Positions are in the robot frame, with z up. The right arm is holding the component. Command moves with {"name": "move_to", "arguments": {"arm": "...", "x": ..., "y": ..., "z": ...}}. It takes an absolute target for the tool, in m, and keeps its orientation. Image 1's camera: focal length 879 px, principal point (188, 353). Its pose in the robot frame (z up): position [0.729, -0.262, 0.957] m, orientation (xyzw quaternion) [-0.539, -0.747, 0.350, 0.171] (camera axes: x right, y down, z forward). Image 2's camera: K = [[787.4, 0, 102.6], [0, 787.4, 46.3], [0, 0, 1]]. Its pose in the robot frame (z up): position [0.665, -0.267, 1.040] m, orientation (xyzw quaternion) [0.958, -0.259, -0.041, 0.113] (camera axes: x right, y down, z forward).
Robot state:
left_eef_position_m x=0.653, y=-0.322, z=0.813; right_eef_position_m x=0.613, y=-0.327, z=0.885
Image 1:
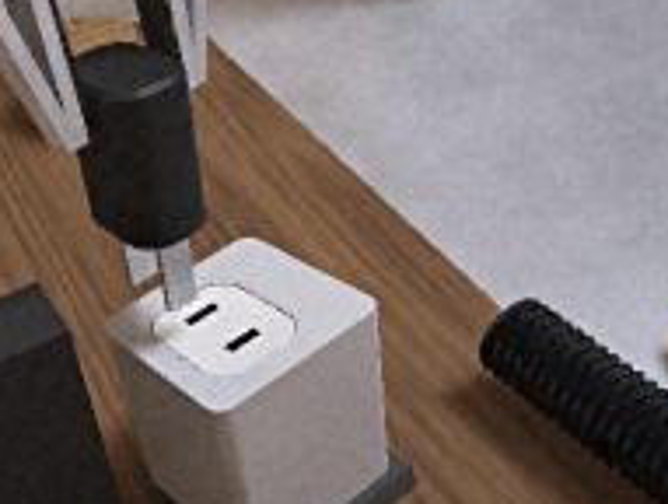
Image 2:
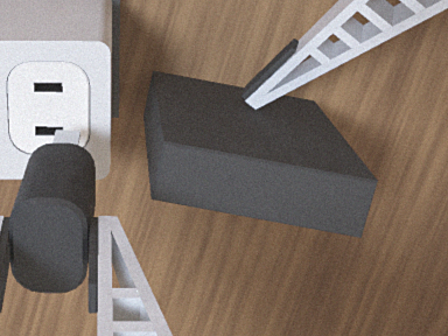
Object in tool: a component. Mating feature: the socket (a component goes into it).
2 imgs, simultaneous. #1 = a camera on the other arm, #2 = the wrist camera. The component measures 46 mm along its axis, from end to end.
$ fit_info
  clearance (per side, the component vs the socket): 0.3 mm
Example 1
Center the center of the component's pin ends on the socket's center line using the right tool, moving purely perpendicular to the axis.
{"name": "move_to", "arguments": {"arm": "right", "x": 0.613, "y": -0.316, "z": 0.886}}
